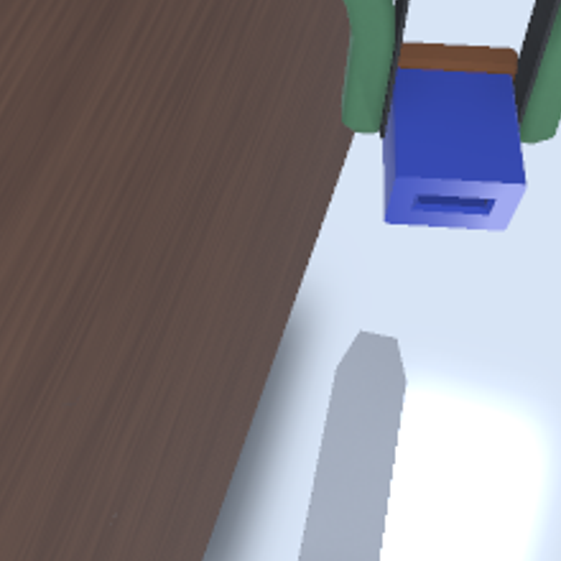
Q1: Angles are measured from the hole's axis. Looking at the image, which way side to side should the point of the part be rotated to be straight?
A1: Left
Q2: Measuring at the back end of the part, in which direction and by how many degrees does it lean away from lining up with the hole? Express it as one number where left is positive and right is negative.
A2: +9°
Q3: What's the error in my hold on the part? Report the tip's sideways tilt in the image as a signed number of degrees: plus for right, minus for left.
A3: 9°
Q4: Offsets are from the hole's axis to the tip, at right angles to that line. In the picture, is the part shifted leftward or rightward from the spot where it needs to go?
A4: It's shifted leftward.
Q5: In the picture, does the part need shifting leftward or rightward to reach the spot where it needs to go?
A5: It needs shifting rightward.
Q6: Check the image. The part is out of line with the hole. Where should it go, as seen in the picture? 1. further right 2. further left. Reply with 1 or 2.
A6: 1
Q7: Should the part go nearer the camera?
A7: Yes
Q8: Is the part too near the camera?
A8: No
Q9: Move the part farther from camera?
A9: No
